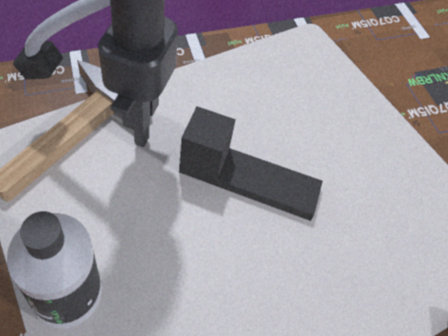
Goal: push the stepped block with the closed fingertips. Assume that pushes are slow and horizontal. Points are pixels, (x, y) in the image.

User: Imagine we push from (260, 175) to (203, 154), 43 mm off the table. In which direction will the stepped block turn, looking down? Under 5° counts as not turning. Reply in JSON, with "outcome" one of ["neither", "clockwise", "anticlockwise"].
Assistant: {"outcome": "clockwise"}
